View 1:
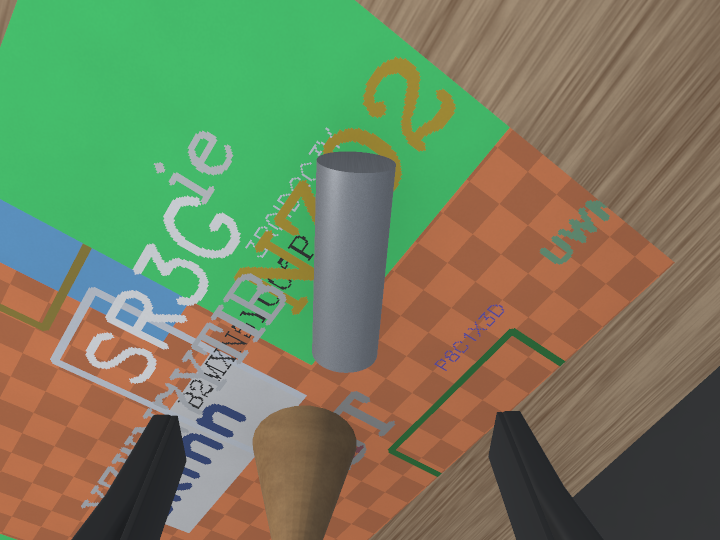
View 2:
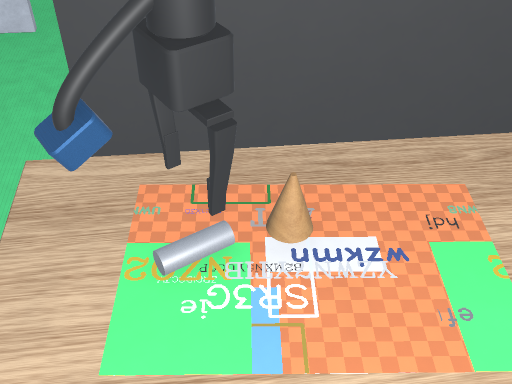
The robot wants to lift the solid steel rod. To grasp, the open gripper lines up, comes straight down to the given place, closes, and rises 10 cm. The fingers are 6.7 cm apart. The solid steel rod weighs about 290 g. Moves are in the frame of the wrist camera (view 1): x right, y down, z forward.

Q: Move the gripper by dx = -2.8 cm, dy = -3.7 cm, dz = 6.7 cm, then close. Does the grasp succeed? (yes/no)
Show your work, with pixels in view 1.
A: Open fingertips: (171, 267) and (363, 267)
Their height above the table: 1.1 cm
Way in: a finger hits the solid steel rod at (366, 267).
Answer: no

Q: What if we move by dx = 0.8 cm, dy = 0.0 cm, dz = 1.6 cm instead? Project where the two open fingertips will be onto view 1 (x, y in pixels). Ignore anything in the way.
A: (236, 415) and (504, 412)

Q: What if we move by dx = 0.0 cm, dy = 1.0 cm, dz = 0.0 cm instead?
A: (182, 483) and (492, 478)

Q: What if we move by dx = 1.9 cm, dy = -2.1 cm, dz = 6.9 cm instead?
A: (306, 311) and (494, 310)

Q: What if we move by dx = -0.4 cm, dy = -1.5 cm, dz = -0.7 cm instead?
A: (147, 377) and (480, 374)
